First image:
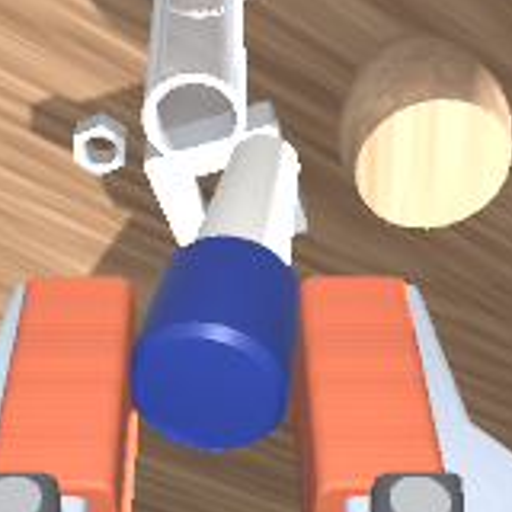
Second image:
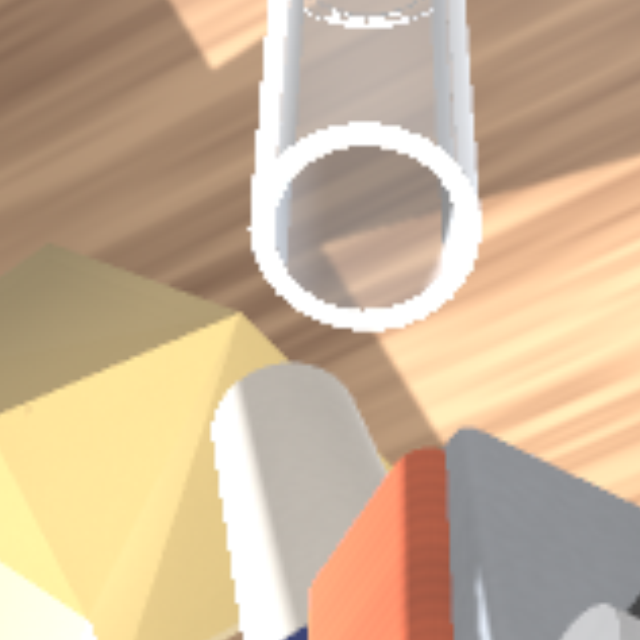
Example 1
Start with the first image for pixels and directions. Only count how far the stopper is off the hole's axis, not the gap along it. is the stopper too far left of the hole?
no

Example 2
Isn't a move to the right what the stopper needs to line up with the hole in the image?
No

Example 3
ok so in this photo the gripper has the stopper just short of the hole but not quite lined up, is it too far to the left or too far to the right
too far to the right

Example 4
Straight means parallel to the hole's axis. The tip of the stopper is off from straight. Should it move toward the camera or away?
toward

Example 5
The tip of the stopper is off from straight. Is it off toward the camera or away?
away

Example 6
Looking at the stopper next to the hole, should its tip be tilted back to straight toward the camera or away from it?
Its tip should be tilted back toward the camera.

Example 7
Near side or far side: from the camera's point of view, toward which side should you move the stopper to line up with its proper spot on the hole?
Near side

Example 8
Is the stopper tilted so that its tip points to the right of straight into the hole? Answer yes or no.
yes

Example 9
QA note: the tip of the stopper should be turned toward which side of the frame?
Left
